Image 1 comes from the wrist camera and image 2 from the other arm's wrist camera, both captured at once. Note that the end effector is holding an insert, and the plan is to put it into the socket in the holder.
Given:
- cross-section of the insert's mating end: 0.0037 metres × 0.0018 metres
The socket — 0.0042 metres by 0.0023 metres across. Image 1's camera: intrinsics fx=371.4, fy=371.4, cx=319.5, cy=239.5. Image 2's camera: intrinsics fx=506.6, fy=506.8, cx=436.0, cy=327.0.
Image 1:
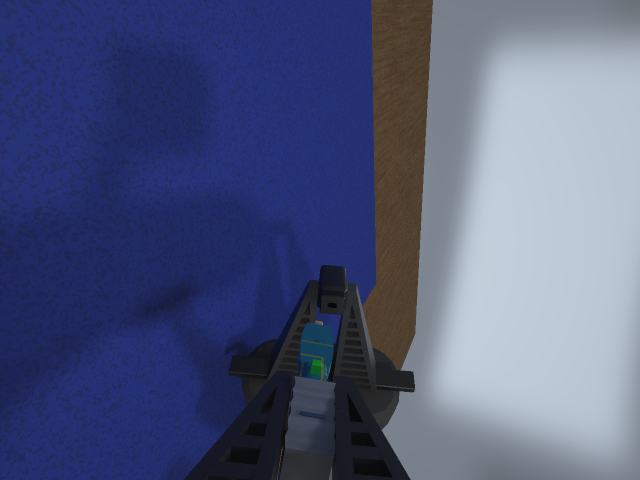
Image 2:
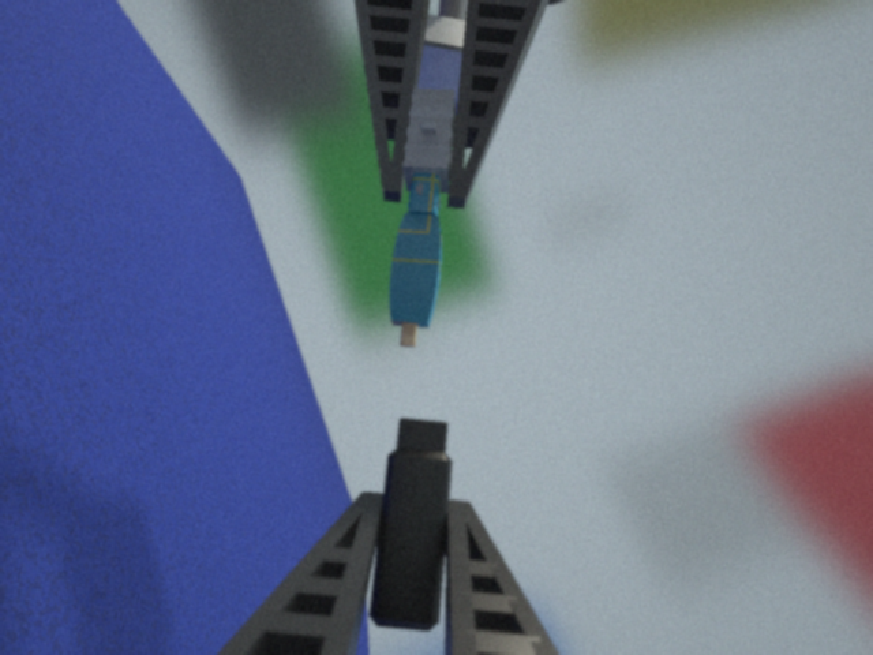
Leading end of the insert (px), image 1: [318, 322]
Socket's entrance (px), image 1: [332, 305]
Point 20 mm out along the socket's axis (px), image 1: [332, 327]
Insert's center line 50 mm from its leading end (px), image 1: [310, 412]
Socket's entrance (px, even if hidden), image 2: [423, 421]
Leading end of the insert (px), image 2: [407, 346]
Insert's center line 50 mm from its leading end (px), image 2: [429, 159]
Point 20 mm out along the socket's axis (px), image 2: [432, 334]
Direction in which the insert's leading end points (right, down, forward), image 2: [-0.09, 0.95, -0.31]
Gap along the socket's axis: 16.4 mm
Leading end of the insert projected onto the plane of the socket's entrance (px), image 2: [399, 419]
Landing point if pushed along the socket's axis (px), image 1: [319, 305]
